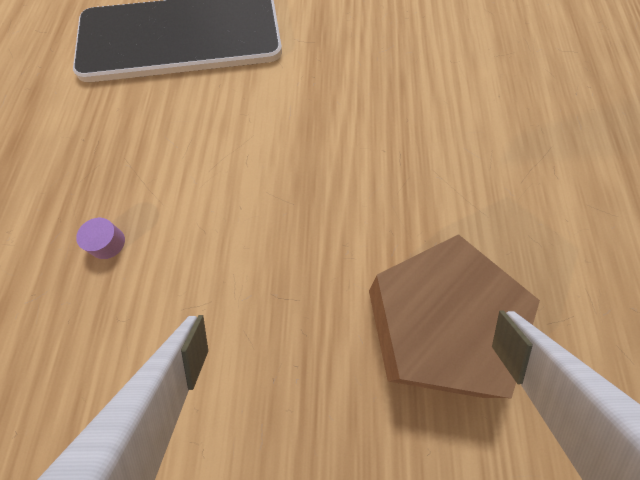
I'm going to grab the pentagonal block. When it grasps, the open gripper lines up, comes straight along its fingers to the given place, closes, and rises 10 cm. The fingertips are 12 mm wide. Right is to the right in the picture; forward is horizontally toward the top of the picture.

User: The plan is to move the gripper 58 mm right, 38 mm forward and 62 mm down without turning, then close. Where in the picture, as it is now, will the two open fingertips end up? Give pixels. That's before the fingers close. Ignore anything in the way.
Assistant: (374, 270) and (542, 268)

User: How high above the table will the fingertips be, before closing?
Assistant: 40 mm

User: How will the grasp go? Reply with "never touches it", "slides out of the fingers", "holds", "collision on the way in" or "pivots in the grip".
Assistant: never touches it

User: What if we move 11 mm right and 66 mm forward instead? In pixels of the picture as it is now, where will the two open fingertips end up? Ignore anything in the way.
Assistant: (260, 136) and (490, 135)

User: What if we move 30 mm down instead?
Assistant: (229, 346) and (456, 342)

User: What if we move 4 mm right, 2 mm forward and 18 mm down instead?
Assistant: (234, 336) and (481, 333)
